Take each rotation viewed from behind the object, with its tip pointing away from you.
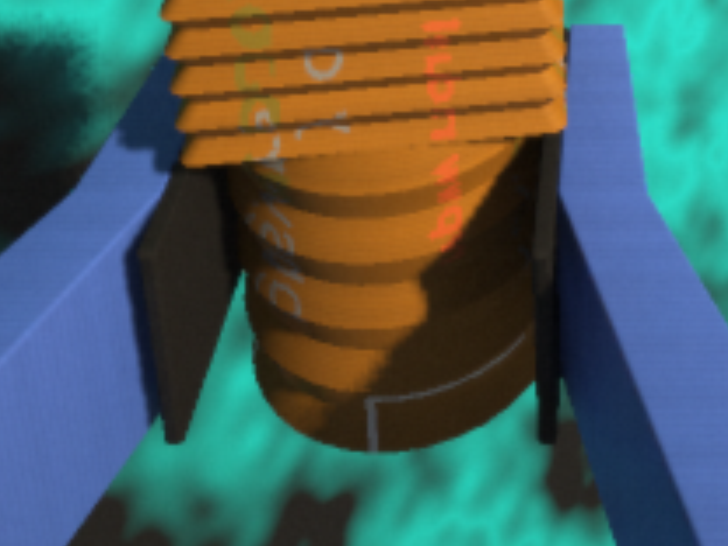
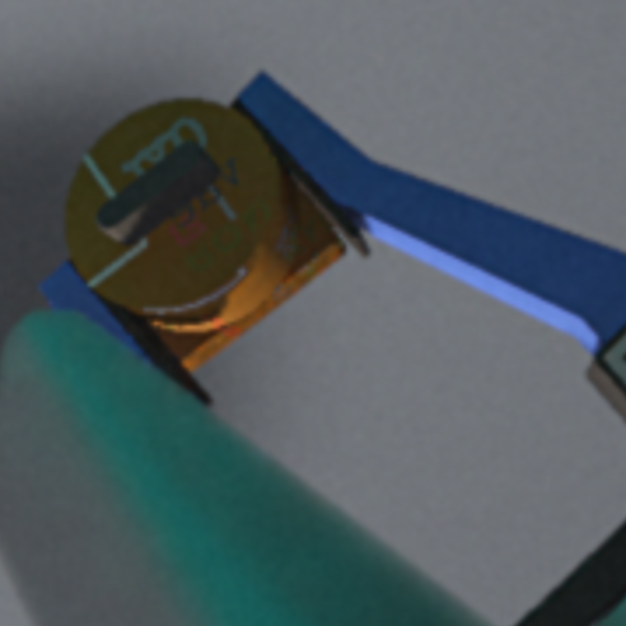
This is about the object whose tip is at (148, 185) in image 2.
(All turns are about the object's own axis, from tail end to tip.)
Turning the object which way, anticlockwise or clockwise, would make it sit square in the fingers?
Clockwise
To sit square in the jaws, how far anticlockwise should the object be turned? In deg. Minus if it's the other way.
-7
